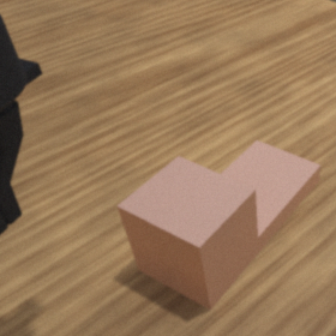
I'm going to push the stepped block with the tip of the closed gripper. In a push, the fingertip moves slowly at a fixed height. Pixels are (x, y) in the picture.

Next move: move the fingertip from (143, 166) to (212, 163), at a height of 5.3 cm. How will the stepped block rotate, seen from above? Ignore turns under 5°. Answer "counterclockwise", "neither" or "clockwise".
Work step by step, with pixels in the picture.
In the picture, it goes mostly right.
The center of mass is at (216, 217). Projected to the push's height, it's at (211, 182).
The push's line passes above the center of mass.
Pushing right, above the center of mass, turns it clockwise.
Answer: clockwise
